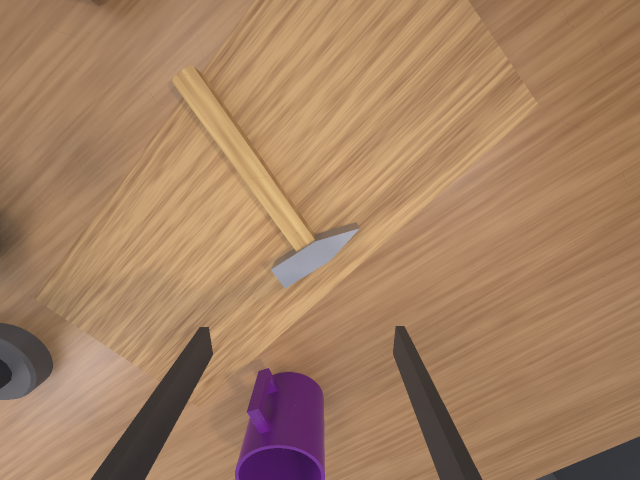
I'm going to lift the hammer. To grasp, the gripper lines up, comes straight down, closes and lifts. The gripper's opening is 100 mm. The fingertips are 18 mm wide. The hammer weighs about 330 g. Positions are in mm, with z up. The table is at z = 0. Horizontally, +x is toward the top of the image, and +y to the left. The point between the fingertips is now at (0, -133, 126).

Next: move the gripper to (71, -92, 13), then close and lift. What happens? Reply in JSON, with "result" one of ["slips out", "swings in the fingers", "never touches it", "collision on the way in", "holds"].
{"result": "holds"}

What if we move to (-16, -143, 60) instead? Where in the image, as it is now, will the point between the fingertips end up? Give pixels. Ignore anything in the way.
(320, 302)

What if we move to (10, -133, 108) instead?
(304, 306)
